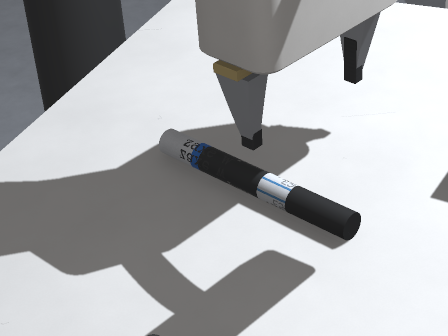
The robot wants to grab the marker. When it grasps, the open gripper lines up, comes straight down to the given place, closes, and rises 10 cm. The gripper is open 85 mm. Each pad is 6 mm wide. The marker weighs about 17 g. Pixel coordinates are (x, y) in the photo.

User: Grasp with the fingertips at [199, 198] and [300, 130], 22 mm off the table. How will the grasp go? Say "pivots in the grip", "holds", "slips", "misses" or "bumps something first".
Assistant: misses
